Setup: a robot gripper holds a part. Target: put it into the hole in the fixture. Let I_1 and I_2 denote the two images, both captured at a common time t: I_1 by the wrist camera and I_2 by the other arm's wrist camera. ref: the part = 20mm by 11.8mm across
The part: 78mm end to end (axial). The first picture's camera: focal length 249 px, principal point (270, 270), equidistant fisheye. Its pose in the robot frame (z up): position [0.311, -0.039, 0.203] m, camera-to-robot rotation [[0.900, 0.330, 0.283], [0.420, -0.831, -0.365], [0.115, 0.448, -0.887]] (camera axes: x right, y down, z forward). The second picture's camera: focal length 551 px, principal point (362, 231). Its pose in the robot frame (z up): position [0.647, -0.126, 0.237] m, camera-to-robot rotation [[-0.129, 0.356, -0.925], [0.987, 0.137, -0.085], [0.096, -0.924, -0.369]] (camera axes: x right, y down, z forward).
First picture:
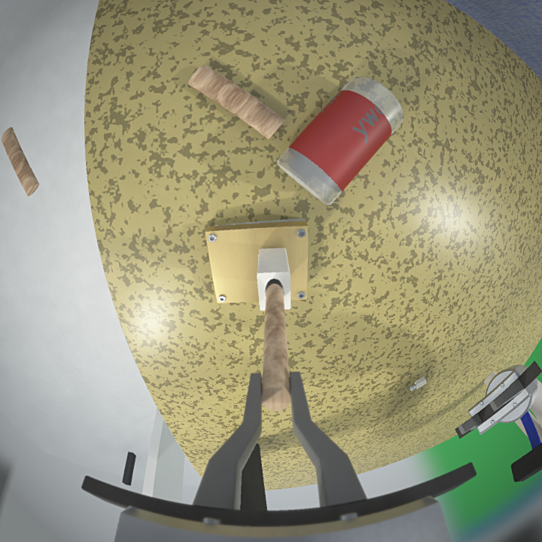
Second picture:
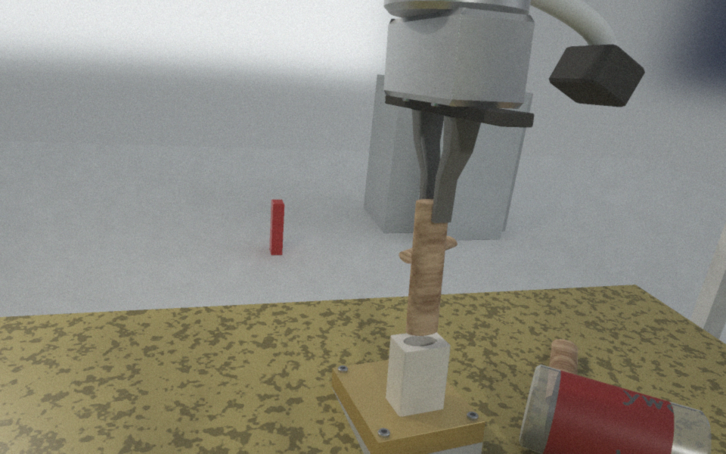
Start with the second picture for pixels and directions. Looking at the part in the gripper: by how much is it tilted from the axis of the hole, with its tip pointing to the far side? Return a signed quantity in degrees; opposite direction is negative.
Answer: -1

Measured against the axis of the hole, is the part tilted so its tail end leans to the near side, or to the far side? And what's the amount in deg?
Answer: 1° to the far side

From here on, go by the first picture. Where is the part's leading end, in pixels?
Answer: (274, 297)

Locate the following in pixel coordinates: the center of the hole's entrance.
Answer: (274, 292)

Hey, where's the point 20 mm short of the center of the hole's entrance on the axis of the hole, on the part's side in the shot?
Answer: (275, 309)

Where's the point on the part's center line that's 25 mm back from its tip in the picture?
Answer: (275, 321)

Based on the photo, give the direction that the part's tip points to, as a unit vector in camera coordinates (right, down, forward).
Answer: [0.01, -0.46, 0.89]

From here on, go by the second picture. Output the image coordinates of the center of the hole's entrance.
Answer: (420, 340)

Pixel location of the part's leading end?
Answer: (421, 331)

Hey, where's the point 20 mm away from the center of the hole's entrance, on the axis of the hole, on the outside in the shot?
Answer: (423, 309)

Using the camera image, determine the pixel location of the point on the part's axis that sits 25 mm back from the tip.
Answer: (425, 291)

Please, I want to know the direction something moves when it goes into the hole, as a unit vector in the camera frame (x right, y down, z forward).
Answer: [-0.06, 0.96, 0.28]

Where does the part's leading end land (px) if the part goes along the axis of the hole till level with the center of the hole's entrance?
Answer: (420, 340)

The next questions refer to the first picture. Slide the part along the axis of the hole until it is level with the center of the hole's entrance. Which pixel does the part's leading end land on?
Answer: (274, 291)

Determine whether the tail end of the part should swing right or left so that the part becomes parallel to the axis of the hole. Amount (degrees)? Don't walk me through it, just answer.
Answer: 1° right
